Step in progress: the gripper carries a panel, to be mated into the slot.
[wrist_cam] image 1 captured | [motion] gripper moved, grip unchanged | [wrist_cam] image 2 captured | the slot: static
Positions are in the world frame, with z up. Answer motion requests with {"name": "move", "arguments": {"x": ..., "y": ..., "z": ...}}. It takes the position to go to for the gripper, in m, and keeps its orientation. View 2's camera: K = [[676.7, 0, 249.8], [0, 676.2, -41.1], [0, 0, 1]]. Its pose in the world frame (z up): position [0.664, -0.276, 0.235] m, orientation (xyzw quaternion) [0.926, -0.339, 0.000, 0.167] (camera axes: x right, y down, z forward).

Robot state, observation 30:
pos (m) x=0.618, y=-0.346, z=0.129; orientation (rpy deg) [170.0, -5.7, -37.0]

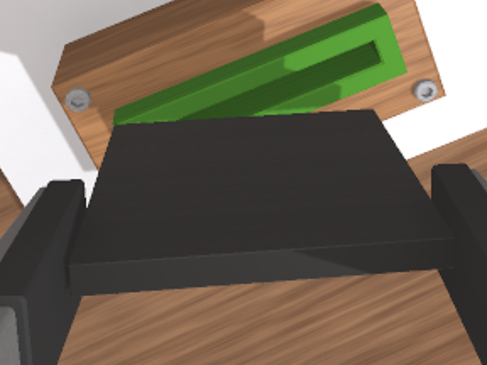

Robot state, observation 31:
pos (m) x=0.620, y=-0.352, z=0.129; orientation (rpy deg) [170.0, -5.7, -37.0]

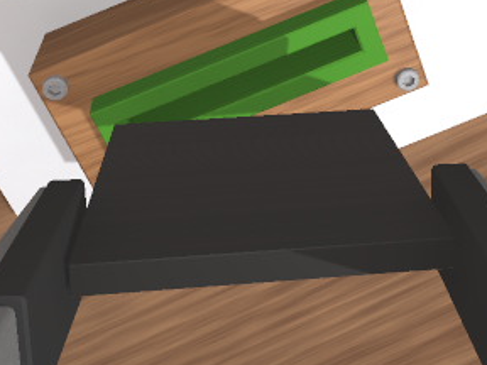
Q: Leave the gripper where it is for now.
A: {"name": "move", "arguments": {"x": 0.620, "y": -0.352, "z": 0.129}}
